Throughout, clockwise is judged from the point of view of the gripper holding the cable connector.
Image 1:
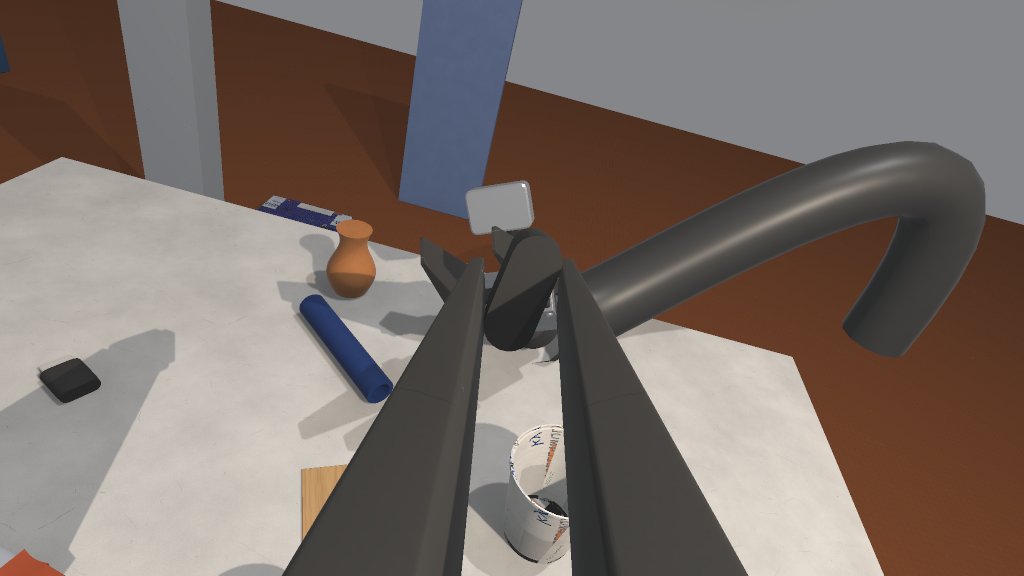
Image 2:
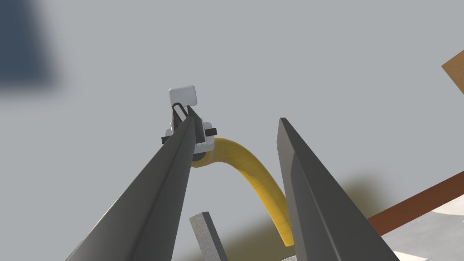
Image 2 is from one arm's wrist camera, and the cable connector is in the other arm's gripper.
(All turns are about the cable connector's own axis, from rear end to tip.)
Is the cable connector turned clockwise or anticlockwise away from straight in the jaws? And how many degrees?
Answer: 22 degrees clockwise
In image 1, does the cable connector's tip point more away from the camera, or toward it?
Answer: away
